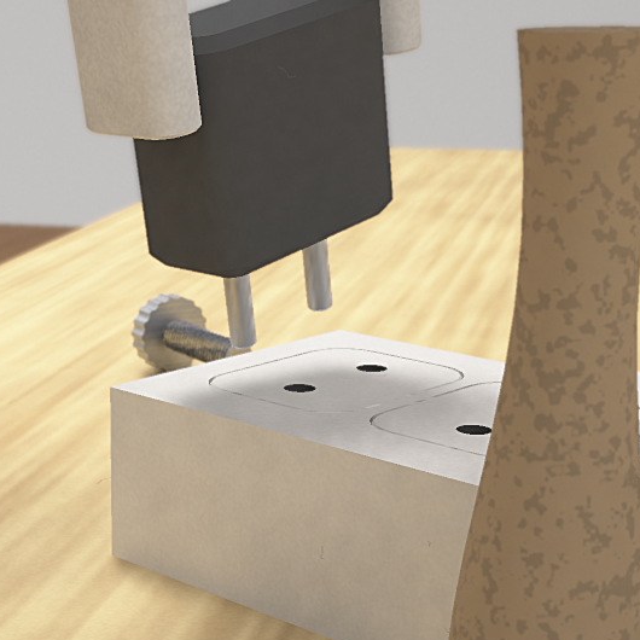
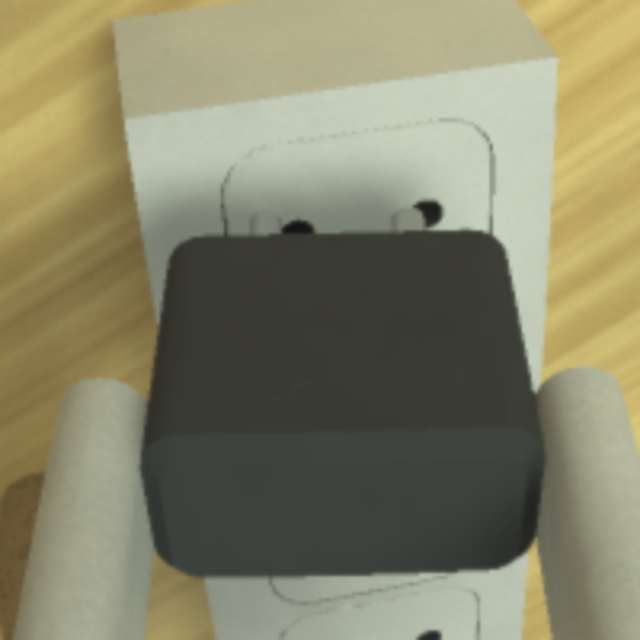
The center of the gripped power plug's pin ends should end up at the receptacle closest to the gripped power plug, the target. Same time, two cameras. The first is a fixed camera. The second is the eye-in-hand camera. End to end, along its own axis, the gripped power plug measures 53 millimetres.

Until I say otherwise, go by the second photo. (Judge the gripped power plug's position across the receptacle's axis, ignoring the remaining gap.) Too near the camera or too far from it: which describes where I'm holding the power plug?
Too near the camera.

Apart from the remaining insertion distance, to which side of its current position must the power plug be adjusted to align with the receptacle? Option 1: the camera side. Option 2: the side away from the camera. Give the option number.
2

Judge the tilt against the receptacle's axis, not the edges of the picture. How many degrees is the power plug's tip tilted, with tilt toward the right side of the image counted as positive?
10°

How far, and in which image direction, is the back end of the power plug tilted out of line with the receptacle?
10° to the left

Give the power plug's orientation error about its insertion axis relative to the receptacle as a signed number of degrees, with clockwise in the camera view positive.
2°

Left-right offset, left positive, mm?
3.1 mm

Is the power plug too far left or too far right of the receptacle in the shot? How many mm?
Left, 3.1 mm
